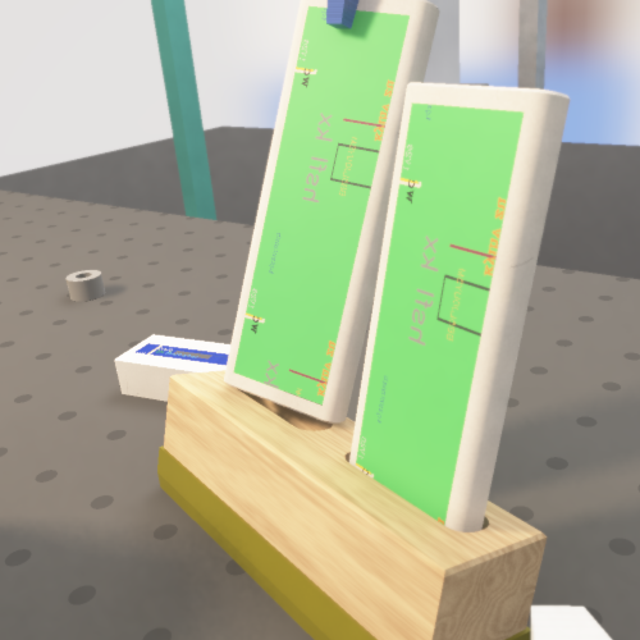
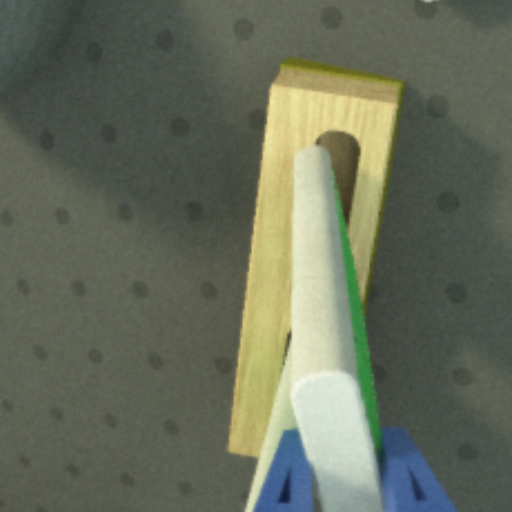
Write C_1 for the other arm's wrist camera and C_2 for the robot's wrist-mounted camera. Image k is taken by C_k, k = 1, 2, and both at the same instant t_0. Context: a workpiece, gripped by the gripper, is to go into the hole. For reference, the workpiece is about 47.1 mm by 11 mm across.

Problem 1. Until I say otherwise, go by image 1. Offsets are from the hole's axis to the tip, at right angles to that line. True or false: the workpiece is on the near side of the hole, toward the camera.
True

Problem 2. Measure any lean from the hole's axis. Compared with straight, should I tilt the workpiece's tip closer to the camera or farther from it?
Farther from the camera.

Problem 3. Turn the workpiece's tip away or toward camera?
away

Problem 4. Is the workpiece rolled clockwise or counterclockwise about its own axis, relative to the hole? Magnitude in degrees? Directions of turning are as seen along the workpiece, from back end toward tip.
21° counterclockwise

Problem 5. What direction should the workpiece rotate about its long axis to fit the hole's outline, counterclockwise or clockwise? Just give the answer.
clockwise

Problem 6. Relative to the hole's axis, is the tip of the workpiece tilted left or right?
left

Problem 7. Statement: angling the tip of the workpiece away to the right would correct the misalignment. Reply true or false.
true

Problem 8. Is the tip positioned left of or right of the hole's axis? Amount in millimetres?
1 mm right

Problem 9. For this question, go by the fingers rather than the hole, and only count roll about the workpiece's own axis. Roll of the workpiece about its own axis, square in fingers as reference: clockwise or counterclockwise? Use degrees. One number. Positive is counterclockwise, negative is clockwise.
14
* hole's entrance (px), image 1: [278, 402]
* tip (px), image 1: [282, 401]
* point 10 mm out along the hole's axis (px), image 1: [282, 374]
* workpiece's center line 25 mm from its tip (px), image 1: [298, 329]
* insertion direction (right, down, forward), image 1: [-0.15, 0.96, 0.24]
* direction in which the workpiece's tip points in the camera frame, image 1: [-0.22, 0.96, 0.15]
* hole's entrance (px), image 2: [328, 208]
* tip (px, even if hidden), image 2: [326, 217]
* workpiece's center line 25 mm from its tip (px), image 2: [328, 248]
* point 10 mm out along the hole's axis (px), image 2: [325, 219]
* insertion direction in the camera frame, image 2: [0.13, -0.36, 0.92]
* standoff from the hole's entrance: 1 mm
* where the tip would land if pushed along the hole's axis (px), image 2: [326, 215]
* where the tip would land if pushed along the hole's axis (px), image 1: [282, 405]
